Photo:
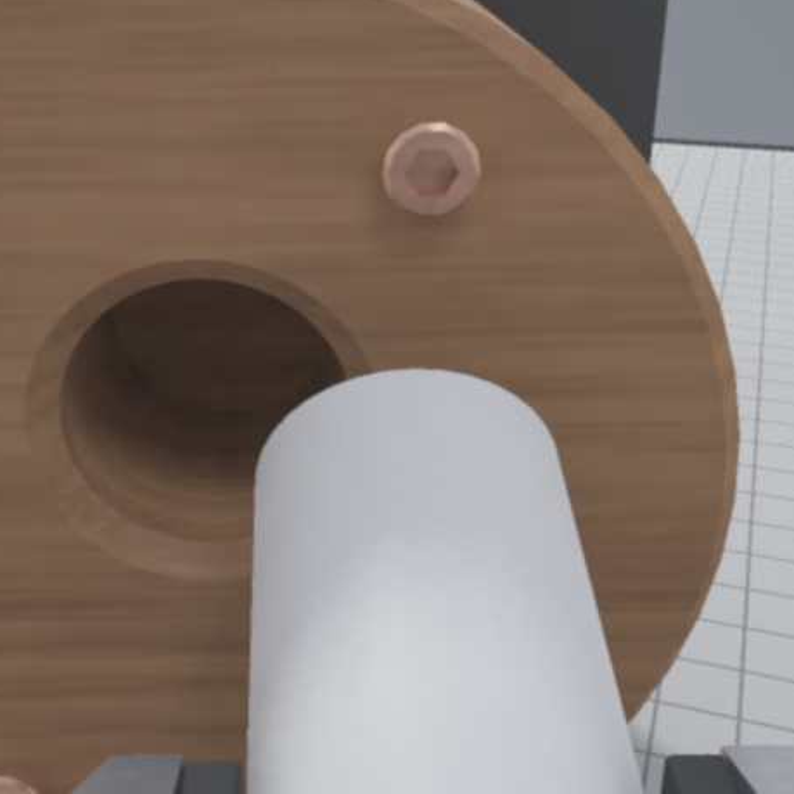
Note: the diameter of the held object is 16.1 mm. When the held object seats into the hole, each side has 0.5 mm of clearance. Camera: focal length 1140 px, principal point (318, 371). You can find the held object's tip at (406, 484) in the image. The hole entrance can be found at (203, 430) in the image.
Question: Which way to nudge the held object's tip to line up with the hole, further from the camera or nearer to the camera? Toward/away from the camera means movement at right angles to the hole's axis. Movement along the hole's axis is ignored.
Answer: Nearer

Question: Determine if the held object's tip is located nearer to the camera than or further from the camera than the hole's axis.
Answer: Further

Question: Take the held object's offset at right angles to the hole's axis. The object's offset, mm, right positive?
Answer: 11.2 mm

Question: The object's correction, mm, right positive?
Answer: -11.2 mm
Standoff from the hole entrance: 4.8 mm

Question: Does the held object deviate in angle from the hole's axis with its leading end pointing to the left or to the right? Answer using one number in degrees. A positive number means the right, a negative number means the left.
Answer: -1

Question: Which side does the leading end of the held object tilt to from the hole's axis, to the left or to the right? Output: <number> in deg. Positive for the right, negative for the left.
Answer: -1
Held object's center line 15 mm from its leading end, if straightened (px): (434, 662)

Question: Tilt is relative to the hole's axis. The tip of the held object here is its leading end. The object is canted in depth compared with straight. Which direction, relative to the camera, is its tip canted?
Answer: Toward the camera
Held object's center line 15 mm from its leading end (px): (434, 734)
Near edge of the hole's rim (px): (200, 288)
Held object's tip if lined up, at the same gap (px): (196, 470)
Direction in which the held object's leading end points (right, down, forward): [-0.02, -0.65, 0.76]
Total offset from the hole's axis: 11.2 mm
